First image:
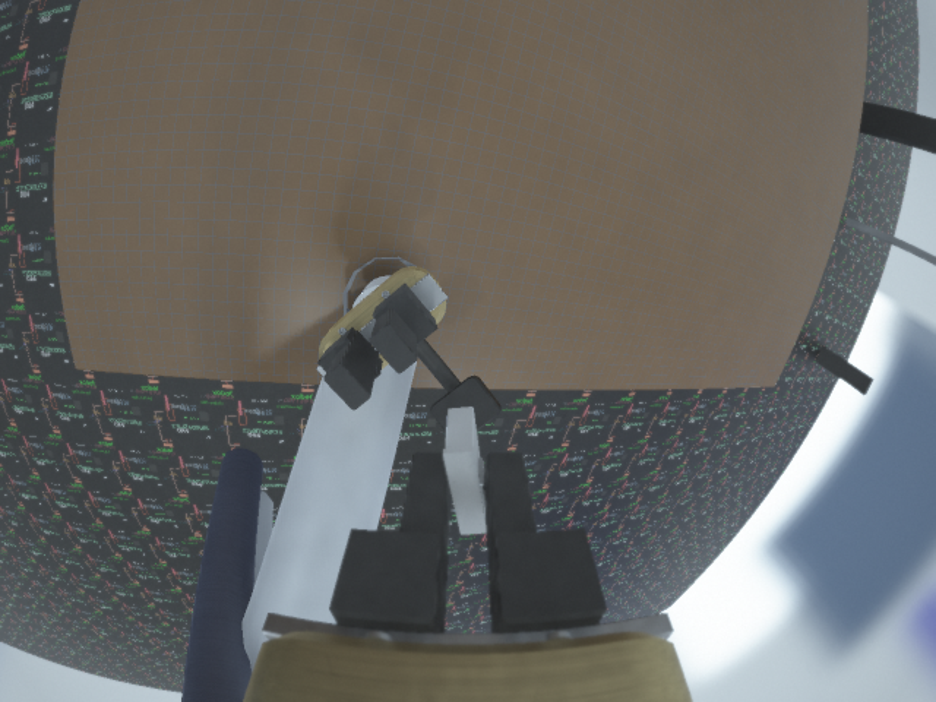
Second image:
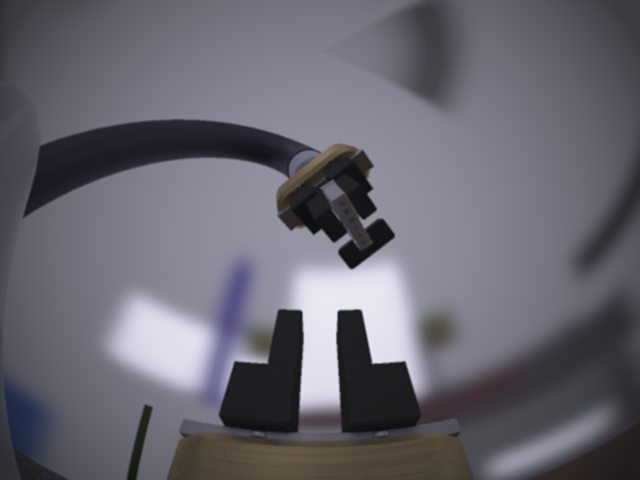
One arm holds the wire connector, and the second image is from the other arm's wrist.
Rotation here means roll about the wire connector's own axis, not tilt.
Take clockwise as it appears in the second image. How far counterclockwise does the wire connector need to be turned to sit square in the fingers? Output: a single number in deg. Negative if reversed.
+6

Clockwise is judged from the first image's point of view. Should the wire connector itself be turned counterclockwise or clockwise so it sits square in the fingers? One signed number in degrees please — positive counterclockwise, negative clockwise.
-6

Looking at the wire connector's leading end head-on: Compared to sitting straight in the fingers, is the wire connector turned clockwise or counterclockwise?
Clockwise

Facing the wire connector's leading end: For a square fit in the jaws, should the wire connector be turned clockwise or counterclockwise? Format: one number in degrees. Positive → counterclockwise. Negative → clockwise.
+6
